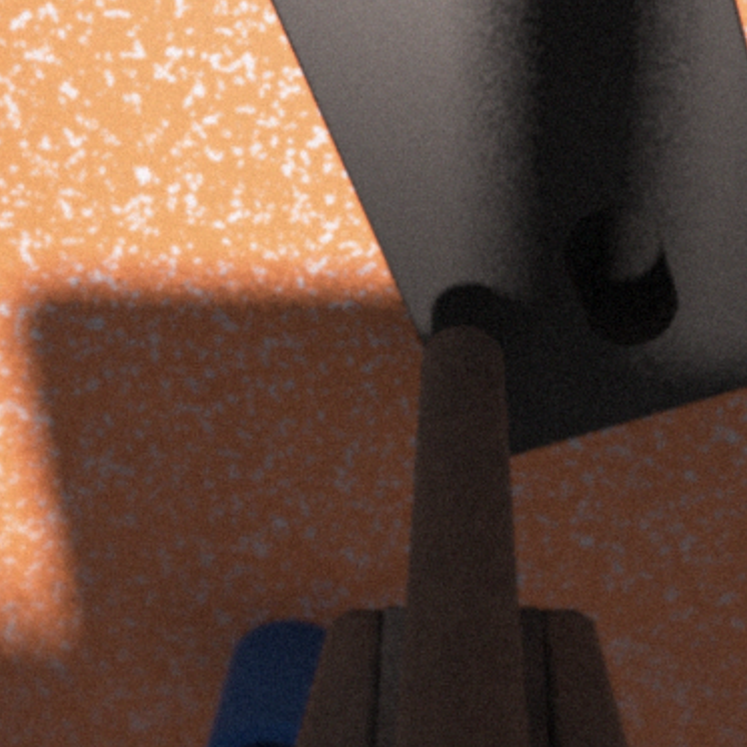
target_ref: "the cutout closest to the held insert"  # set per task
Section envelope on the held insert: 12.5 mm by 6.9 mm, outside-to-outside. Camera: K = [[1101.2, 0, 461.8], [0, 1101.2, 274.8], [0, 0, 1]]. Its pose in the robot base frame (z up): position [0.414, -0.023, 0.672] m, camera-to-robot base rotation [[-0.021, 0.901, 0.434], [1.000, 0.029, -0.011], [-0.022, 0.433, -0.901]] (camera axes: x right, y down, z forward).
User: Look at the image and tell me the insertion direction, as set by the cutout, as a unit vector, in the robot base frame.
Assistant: [0.00, 0.00, -1.00]
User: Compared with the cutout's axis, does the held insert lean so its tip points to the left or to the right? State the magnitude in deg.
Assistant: 1° left
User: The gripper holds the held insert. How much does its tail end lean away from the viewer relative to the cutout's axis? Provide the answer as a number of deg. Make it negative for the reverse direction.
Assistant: 0
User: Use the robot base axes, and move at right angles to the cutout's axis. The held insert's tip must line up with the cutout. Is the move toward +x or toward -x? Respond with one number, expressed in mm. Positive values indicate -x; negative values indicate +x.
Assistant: 7
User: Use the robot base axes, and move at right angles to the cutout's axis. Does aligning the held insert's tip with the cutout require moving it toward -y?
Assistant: no
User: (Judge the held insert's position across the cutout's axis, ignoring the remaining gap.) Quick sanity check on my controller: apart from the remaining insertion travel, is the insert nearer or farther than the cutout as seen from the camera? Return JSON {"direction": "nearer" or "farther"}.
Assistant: {"direction": "farther"}
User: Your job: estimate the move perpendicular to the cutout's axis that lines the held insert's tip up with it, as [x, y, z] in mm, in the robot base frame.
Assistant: [-6.8, 14.0, 0.0]
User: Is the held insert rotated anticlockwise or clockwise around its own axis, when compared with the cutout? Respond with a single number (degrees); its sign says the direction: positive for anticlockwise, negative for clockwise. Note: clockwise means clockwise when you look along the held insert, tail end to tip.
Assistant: -20
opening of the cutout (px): x=621, y=278
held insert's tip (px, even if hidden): x=462, y=385
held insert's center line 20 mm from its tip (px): x=462, y=536
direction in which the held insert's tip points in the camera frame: [0.00, -0.44, 0.90]
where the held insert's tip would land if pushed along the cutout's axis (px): x=464, y=340
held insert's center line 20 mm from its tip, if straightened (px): x=456, y=535
